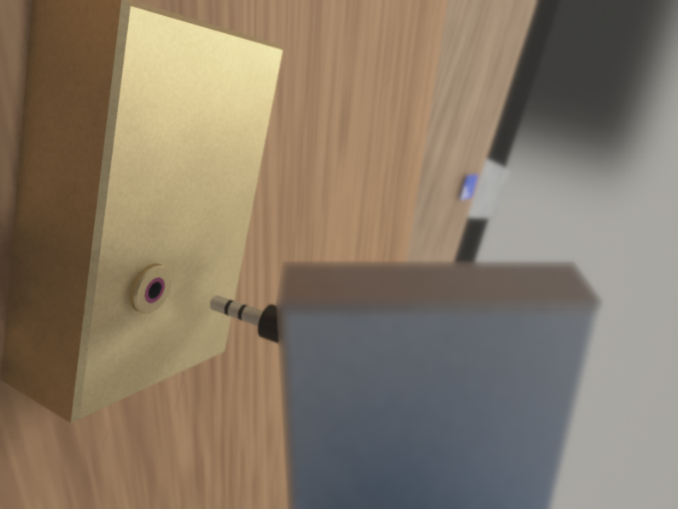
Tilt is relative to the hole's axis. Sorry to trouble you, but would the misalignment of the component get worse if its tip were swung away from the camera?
No
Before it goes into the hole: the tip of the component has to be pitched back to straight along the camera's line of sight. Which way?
Away from the lens
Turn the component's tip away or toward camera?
away
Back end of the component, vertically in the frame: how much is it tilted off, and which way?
4°, up
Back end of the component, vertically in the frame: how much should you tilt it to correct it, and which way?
4°, down
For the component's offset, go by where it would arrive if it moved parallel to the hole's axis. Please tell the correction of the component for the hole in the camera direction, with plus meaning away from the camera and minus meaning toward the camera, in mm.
-11 mm
